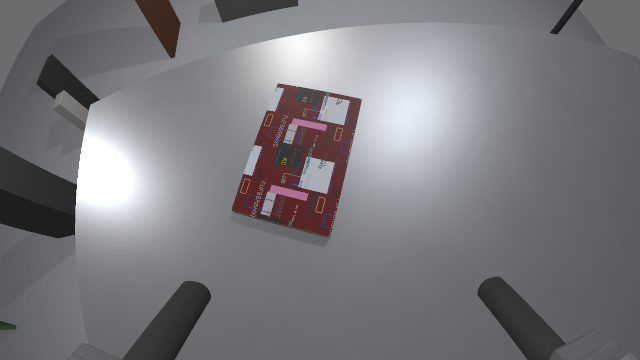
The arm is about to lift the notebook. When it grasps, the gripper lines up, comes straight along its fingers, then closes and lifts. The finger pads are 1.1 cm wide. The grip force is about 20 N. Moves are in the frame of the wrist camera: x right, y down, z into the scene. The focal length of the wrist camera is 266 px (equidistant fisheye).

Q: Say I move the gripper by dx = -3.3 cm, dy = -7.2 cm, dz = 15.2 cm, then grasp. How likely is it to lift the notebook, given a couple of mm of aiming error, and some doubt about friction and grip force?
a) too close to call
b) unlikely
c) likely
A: b

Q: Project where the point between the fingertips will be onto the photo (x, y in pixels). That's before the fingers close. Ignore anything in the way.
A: (296, 150)

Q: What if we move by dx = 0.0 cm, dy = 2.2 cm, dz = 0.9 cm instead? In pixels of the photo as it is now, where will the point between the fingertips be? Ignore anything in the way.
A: (345, 333)
